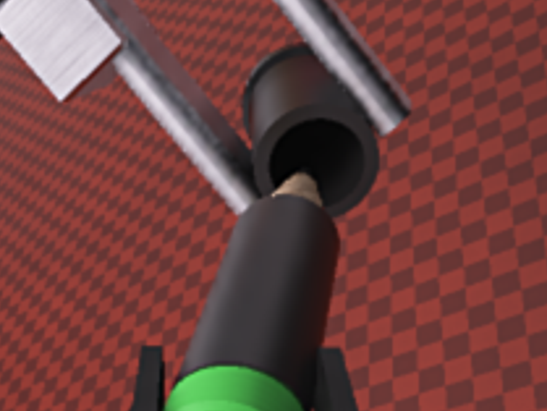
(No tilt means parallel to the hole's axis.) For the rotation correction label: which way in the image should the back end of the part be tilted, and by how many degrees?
Right, 10°

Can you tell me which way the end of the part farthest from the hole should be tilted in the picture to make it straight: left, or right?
Right

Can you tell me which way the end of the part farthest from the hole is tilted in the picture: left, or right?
Left

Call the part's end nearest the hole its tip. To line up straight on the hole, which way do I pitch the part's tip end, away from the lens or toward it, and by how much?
Toward the lens, 3°

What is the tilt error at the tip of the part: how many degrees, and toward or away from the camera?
3° away from the camera

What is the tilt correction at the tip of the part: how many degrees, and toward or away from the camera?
3° toward the camera

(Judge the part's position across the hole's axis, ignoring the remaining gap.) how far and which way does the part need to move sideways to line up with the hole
2.4 mm right

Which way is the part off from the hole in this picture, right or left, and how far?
Left, 2.4 mm

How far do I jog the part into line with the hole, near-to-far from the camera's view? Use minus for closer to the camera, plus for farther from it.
+1.3 mm
